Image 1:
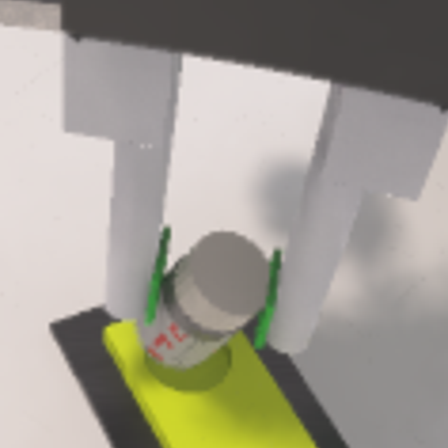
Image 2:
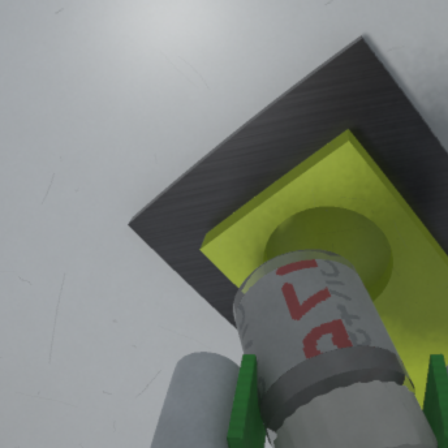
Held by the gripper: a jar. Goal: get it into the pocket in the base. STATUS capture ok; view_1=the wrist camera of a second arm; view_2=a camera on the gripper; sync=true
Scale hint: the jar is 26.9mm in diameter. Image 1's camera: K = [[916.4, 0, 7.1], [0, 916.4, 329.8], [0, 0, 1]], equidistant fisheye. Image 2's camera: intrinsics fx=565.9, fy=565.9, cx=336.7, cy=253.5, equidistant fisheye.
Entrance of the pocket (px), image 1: (187, 354)
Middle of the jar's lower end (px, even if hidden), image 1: (171, 331)
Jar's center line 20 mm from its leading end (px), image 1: (196, 307)
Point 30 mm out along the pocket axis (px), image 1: (200, 298)
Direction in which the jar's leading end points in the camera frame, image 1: [-0.21, 0.35, 0.91]
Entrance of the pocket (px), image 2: (328, 264)
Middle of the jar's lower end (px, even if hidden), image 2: (295, 293)
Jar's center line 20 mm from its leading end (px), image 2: (323, 367)
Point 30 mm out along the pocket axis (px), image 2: (325, 354)
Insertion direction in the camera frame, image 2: [0.00, -0.52, 0.85]
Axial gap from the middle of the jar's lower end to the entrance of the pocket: 11.0 mm
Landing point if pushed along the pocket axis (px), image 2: (298, 265)
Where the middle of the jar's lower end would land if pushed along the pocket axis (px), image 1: (167, 350)

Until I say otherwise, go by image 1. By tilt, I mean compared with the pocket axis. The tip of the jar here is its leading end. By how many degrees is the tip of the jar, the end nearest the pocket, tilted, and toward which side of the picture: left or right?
18° to the left

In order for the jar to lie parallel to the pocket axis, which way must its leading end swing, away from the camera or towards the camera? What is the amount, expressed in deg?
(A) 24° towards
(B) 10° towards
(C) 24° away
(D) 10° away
B

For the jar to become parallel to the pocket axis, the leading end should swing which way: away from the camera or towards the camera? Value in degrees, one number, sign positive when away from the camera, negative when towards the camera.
-10
